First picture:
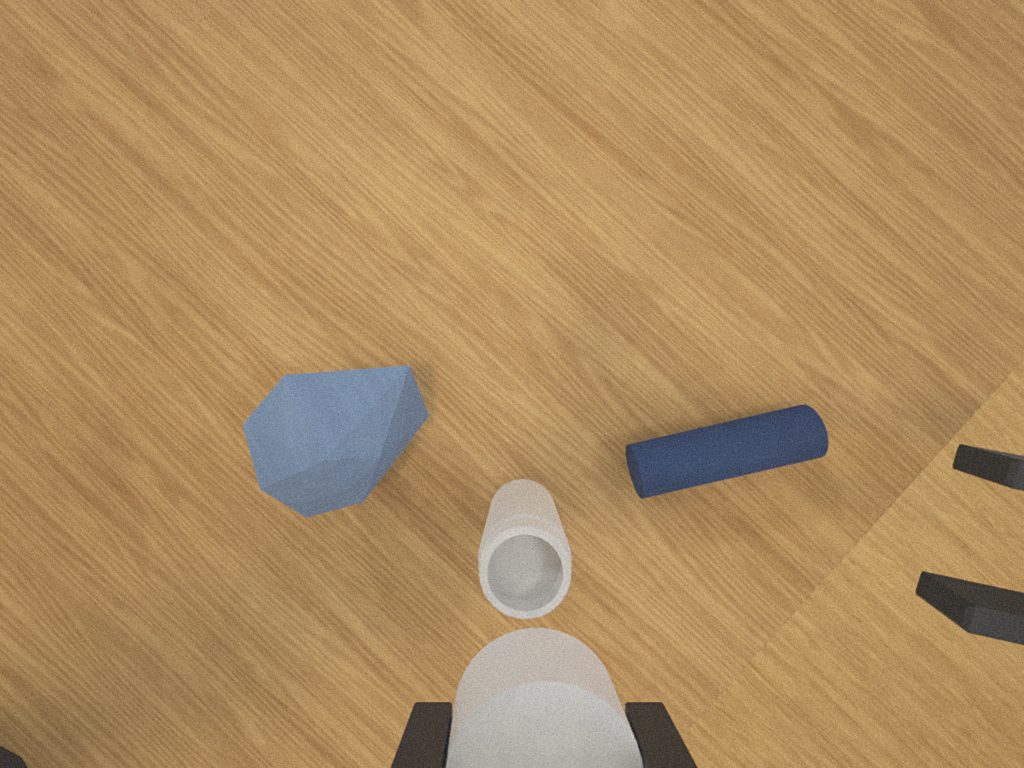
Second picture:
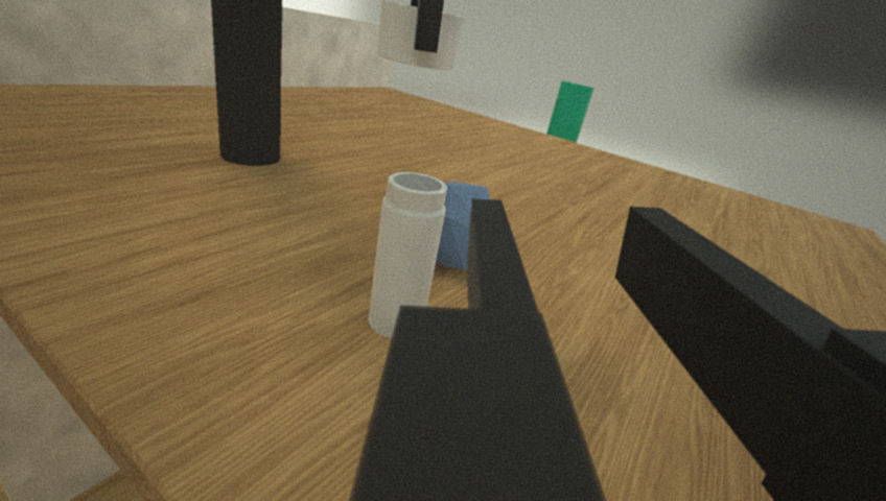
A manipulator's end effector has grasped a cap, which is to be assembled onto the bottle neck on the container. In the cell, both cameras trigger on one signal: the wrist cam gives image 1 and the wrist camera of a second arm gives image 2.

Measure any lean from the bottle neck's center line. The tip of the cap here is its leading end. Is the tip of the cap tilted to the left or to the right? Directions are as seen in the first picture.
The tip is tilted to the left.

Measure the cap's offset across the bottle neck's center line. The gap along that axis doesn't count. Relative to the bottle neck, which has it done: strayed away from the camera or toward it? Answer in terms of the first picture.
away

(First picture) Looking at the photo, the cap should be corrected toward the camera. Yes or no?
Yes

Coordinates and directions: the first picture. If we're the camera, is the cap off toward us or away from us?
away from us

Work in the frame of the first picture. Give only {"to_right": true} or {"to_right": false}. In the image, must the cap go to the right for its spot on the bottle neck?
{"to_right": false}

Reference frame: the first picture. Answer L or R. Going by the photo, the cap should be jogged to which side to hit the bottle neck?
L
